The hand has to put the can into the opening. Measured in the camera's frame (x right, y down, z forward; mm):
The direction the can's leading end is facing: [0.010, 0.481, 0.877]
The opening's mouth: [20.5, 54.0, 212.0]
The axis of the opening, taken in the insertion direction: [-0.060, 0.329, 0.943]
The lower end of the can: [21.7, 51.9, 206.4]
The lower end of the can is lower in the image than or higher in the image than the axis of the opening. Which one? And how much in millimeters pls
0 mm

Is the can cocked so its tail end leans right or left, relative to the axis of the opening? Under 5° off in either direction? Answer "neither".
neither

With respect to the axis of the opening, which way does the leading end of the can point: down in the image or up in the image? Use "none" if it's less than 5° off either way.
down

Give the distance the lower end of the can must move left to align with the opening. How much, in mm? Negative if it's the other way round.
1
